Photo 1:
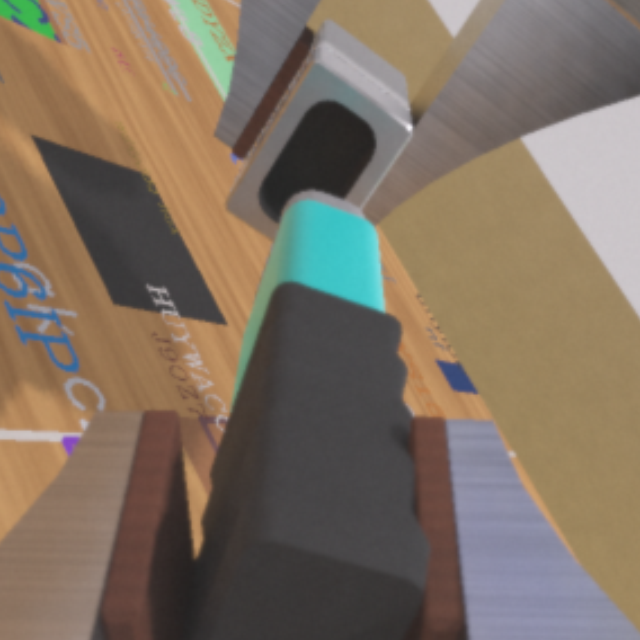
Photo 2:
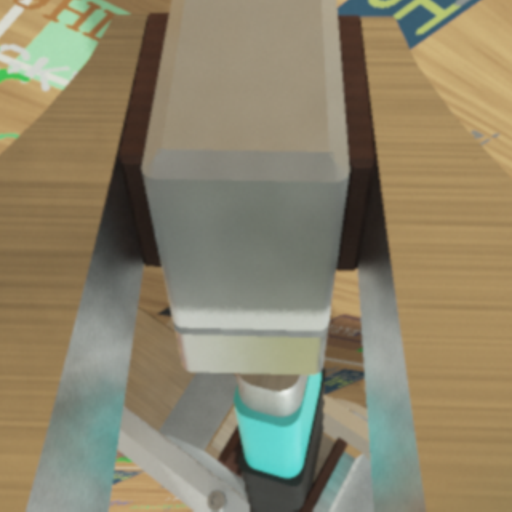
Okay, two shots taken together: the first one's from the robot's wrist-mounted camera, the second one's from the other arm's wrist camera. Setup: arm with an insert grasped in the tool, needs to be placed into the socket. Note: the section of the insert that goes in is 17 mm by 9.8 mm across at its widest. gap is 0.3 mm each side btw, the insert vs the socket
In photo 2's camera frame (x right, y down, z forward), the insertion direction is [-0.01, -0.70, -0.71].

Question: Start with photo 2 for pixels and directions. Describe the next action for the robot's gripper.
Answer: Tilt the insert's tail end 3° left, pivoting on its tip. Turn it 14° clockwise, as seen from its tail end. Shift the insert 2.9 mm left and 3.7 mm to the near side. Then guide it straight in.
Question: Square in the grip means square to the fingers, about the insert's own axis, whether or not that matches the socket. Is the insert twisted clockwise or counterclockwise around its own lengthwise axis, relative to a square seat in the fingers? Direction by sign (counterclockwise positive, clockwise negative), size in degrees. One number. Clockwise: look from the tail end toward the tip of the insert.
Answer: -19
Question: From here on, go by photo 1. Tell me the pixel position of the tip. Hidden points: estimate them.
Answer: [309, 264]
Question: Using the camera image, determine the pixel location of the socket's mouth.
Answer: [316, 171]
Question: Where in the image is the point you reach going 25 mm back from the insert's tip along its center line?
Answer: [304, 363]
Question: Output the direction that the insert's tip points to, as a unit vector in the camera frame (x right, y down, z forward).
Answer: [0.00, -0.59, 0.81]
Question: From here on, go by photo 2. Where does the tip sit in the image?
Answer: [277, 334]
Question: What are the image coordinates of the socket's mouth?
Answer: [255, 280]
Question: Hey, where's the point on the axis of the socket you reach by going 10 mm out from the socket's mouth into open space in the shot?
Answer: [256, 318]
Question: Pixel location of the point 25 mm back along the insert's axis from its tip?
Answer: [282, 397]
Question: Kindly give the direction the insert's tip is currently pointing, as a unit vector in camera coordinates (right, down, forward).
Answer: [-0.06, -0.70, -0.72]
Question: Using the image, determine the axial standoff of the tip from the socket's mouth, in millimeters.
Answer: 22.4
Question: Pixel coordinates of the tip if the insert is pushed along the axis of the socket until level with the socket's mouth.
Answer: [279, 253]
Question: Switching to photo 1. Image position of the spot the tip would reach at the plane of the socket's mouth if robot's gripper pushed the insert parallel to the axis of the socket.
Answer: [318, 207]
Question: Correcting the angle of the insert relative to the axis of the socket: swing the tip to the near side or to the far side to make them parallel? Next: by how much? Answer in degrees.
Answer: 2° to the far side
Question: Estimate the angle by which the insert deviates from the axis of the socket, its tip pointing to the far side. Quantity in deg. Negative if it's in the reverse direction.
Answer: -2
